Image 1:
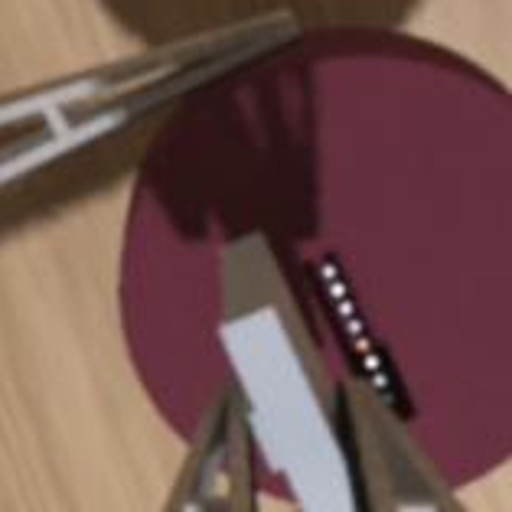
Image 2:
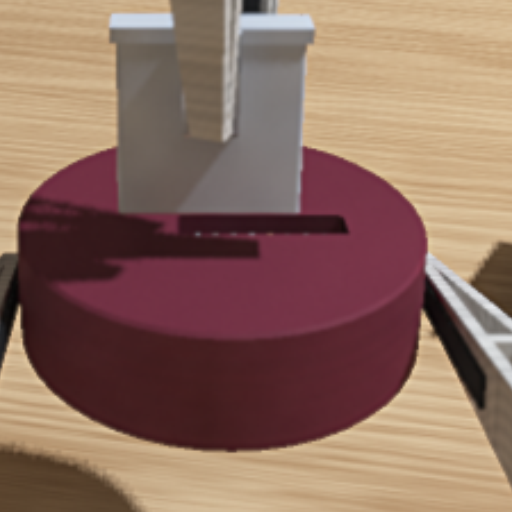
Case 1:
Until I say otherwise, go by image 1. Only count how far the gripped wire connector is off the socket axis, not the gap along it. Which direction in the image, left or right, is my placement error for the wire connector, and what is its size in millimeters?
Left, 8.5 mm
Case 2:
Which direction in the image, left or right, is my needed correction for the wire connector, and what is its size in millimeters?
Right, 8.5 mm
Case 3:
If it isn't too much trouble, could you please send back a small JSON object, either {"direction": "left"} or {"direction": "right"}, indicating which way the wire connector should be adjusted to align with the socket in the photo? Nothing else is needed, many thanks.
{"direction": "right"}
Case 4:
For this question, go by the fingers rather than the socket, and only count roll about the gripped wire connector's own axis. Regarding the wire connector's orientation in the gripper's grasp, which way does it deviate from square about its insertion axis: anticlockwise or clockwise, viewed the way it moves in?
Anticlockwise
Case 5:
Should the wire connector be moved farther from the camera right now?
Yes
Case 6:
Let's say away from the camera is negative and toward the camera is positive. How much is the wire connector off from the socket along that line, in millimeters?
+6.2 mm
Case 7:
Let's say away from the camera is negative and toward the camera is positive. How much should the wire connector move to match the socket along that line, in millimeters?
-6.2 mm
